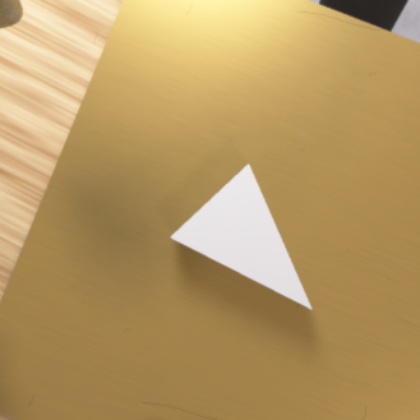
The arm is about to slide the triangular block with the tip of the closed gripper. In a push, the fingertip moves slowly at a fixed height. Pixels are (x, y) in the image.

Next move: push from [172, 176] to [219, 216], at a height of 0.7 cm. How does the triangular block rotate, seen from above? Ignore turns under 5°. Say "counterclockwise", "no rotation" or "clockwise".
no rotation
